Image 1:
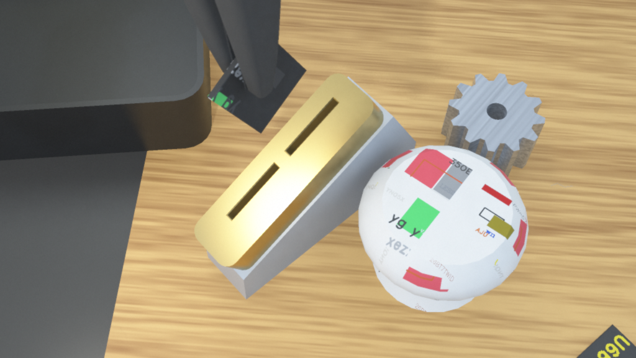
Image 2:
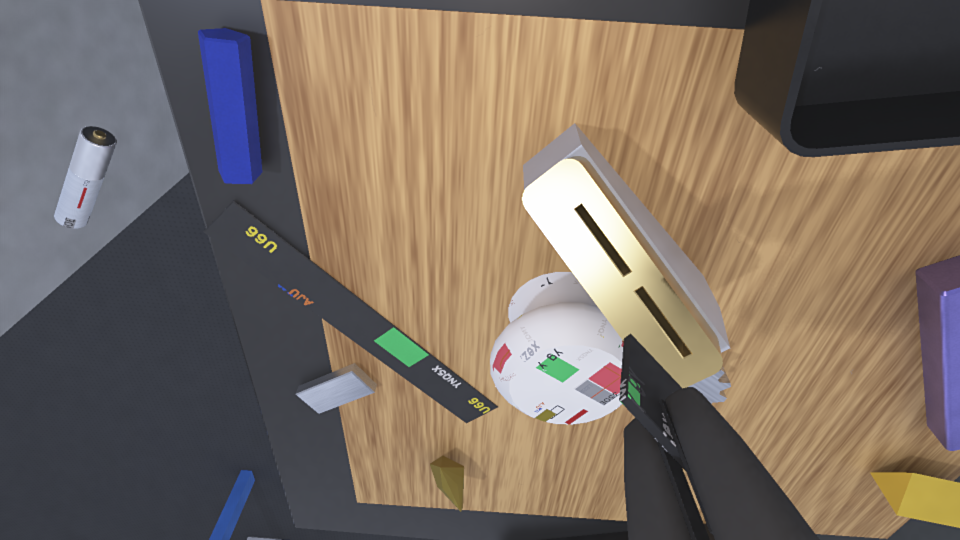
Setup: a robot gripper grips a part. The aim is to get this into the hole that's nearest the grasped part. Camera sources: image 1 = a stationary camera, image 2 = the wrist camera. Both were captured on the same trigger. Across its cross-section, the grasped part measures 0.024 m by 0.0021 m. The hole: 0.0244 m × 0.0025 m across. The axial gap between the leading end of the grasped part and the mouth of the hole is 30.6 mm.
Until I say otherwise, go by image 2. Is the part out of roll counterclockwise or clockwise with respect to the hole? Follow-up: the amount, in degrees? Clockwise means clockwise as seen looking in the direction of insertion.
Counterclockwise, 7°

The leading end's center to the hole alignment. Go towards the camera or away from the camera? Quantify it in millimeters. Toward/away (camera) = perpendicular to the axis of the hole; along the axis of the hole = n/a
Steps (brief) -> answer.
Image 2: leading end at (662,372), hole at (663,322)
Image 1: leading end at (281,100), hole at (311,126)
Let g be the gap along the axis, d the offset away from image 2's camera, and s the offset to the right in image 2
s ≈ 0.3 mm
In image 2 it looks 11.8 mm out along the axis: 0.36 g + 0.93 d = 11.8
In image 1 it looks 12.2 mm out along the axis: 0.41 g - 0.6 d + 0.69 s = 12.2
Solving: g = 30.5 mm, d = 0.9 mm
Answer: Towards, 0.9 mm

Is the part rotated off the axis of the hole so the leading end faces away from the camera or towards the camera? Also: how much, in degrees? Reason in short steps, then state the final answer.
Leading end at (662,372)
30 mm back along its center line: (669,441)
If it were straight, that would be at (658,445)
The difference has a component of 5.9 px towards the camera
At about 4.74 px/mm, that's 5.9 / 4.74 = 1.2 mm
Its back end leans asin(1.2 / 30) = 2° that way, so its leading end points away from the camera
Answer: Away, 2°
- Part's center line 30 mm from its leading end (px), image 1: (238,65)
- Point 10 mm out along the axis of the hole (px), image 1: (301,119)
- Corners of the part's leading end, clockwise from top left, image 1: (302,67), (307,70), (261,133), (256,130)
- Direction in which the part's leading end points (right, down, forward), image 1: [0.36, 0.24, 0.90]
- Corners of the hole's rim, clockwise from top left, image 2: (634,291), (642,287), (691,354), (683,358)
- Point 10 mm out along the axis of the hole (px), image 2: (662,335)
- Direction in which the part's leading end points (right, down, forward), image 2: [0.30, -0.23, 0.93]
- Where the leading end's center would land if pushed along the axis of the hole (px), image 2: (664,325)
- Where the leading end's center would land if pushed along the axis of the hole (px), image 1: (313,125)
